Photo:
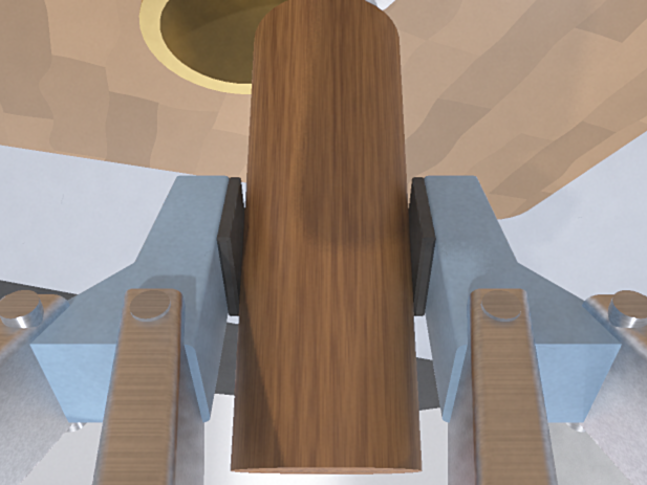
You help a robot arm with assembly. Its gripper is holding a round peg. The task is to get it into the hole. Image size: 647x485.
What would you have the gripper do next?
Shift the round peg 1.64 cm left and 0.19 cm away from the camera. Then slide it straight in.
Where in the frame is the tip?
(326, 47)
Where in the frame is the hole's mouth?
(237, 37)
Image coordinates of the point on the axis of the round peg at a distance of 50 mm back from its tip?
(326, 311)
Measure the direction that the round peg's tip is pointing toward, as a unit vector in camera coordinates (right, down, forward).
[0.00, -0.93, 0.37]
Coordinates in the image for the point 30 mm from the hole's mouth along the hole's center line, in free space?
(227, 181)
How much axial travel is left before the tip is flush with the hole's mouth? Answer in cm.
0.27 cm
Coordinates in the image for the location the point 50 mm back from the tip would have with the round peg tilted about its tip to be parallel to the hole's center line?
(326, 311)
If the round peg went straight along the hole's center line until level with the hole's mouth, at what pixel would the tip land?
(326, 35)
